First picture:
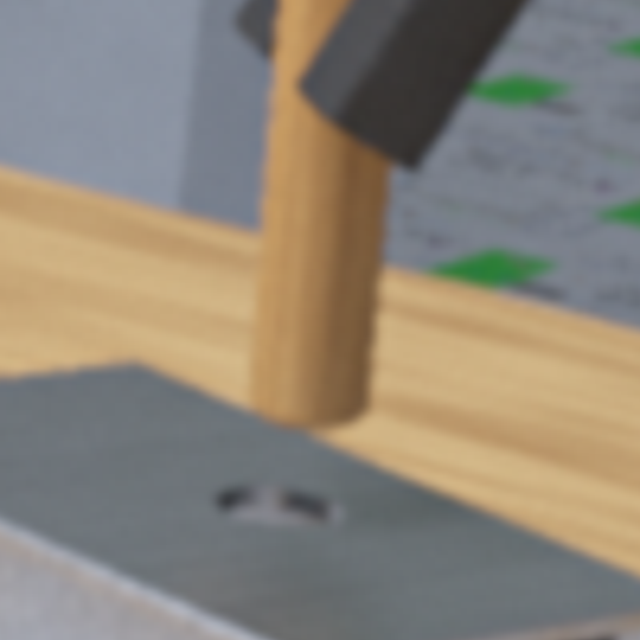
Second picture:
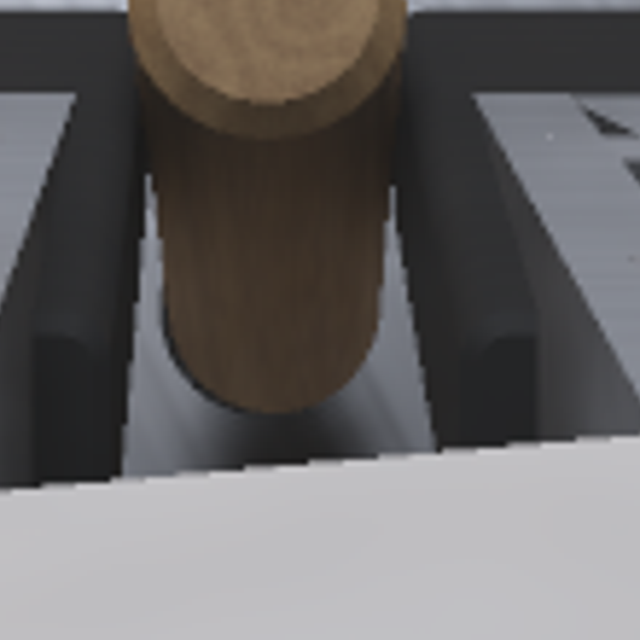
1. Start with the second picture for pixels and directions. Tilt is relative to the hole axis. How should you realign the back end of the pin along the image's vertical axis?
Tilt it down
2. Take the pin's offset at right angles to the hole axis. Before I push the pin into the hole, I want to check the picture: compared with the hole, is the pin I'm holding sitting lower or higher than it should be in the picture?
lower
